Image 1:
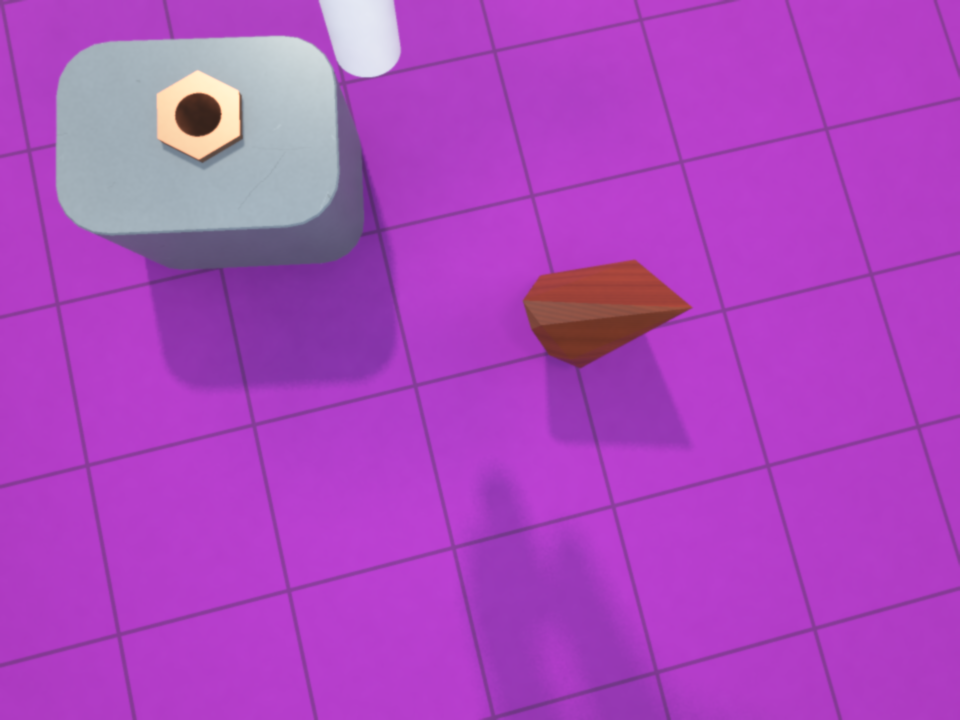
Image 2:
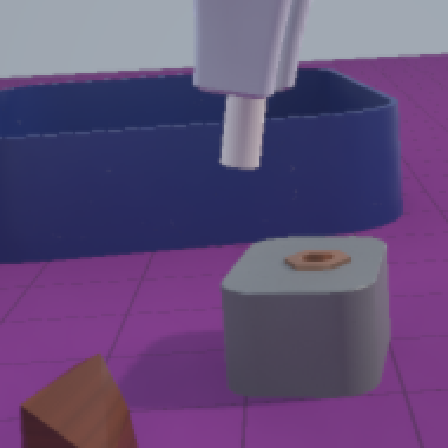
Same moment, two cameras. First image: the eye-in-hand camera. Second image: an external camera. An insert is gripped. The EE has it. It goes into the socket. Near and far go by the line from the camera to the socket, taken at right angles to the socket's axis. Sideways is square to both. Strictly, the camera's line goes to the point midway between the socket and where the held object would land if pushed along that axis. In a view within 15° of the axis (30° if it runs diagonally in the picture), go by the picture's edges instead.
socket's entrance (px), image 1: (198, 114)
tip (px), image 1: (367, 49)
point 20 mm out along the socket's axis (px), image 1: (124, 33)
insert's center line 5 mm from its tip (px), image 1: (359, 12)
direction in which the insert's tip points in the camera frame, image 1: [-0.02, 0.25, 0.97]
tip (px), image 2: (239, 164)
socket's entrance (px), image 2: (317, 257)
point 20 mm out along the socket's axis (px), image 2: (313, 173)
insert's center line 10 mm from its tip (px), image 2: (244, 115)
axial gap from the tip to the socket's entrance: 28.7 mm
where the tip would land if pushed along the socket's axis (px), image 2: (248, 301)
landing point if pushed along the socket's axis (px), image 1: (397, 160)
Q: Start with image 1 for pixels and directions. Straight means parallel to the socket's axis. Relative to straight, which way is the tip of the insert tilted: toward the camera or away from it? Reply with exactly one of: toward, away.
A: toward
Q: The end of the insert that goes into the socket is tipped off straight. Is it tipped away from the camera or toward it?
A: toward
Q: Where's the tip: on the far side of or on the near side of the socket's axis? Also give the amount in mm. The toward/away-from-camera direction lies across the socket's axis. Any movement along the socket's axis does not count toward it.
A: near side, 24.4 mm
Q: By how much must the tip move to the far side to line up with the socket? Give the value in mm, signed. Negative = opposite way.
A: 24.4
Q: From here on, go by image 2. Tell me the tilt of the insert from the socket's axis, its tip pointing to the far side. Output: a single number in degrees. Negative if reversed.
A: 1.8
